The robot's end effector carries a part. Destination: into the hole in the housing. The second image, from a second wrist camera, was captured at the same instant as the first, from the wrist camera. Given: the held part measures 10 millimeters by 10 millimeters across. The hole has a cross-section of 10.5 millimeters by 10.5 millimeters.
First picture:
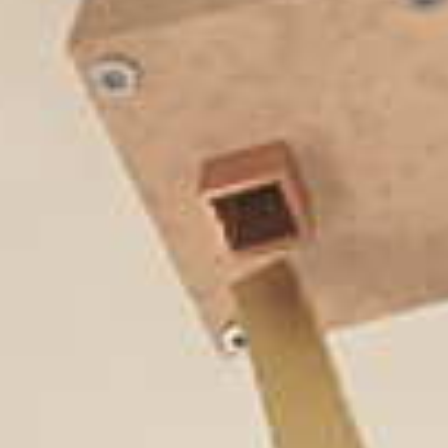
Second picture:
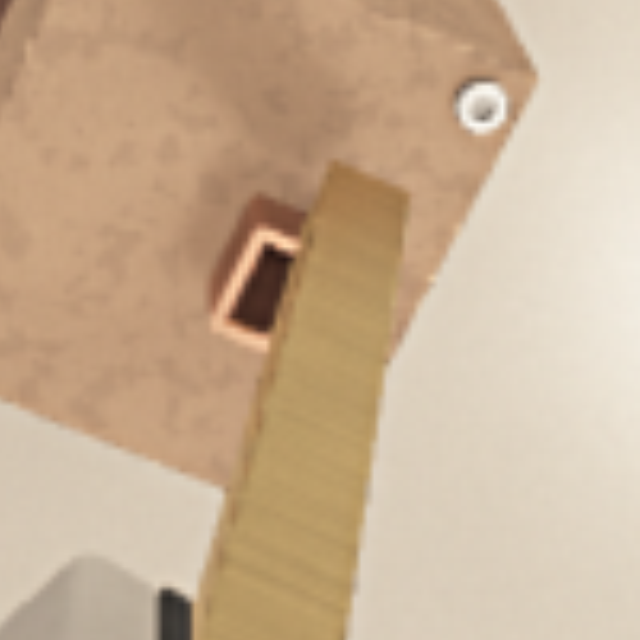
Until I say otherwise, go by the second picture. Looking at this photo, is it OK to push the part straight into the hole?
No. Swing the part's tail end 10.6° right and 7.1° away from the camera, pivoting on its tip. Turn it 4.5° clockwise, as seen from its tail end. Move the part 10 mm left and 10 mm away from the camera. Then guide it straight in.
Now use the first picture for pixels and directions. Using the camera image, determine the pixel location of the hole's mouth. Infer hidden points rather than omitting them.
(255, 218)
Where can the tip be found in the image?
(270, 292)
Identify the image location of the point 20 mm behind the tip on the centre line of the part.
(297, 375)
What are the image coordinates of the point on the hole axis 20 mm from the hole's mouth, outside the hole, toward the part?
(251, 309)
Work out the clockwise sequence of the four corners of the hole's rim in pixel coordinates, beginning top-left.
(209, 201), (278, 182), (300, 235), (234, 253)
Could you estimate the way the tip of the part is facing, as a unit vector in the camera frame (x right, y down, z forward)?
[-0.32, -0.46, 0.83]
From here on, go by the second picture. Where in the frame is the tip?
(356, 214)
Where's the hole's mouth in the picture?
(287, 299)
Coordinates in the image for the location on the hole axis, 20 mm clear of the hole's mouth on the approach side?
(302, 400)
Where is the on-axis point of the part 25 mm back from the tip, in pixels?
(334, 311)
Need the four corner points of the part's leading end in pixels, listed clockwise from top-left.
(331, 157), (413, 193), (381, 270), (299, 234)
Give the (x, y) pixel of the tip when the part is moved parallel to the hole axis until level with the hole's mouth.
(354, 208)
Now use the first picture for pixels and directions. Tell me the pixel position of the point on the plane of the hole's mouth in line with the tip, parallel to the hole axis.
(270, 286)
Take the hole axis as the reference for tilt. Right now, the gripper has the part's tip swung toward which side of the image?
Left
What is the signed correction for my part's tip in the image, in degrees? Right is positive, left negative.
11.7°
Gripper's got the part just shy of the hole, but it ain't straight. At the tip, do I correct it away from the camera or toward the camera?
Toward
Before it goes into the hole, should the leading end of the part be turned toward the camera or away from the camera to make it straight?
toward
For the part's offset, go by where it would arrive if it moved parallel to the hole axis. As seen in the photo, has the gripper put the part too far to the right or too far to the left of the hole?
It has put it too far to the right.
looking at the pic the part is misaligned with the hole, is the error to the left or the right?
to the right
